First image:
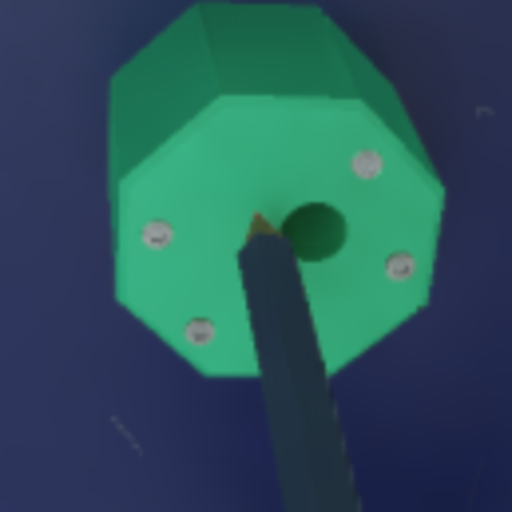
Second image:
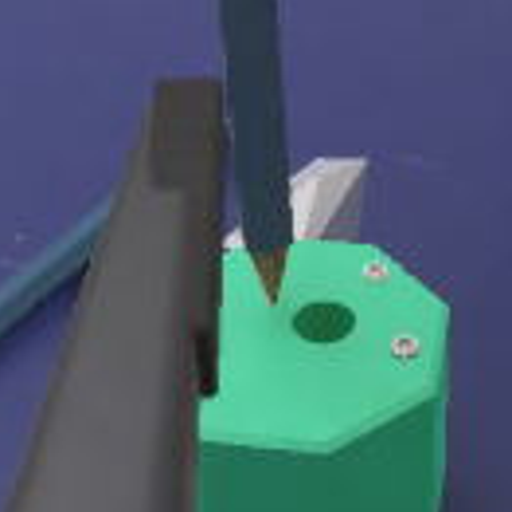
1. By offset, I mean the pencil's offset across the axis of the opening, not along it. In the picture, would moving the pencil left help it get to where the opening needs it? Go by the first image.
No
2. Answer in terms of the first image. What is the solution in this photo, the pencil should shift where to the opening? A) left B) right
B
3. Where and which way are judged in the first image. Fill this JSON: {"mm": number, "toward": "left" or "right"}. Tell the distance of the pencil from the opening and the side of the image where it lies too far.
{"mm": 8, "toward": "left"}
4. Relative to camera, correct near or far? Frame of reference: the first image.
Far
